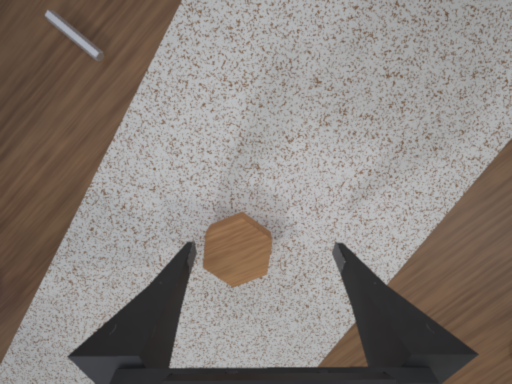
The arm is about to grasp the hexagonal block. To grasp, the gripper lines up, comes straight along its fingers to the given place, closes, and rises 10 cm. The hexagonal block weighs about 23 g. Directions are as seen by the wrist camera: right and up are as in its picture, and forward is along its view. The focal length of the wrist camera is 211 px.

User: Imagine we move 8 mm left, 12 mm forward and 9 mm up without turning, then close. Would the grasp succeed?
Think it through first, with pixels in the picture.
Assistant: Open fingertips: (189, 231) and (317, 232)
Their height above the table: 8 mm
Way in: clear.
The fingers overlap it by 12 mm from their tips.
Width at the pads: 52 mm
Once gripped, the pads press on it about 5° from head-on.
Weight: about 23 g
Center of mass: (237, 249)
The pads can hold that.
Answer: Yes

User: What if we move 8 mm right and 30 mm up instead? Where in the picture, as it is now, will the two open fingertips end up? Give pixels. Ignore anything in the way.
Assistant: (206, 206) and (344, 207)

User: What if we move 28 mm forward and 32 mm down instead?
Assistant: (204, 275) and (321, 275)

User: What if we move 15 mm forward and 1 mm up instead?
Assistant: (201, 241) and (326, 242)
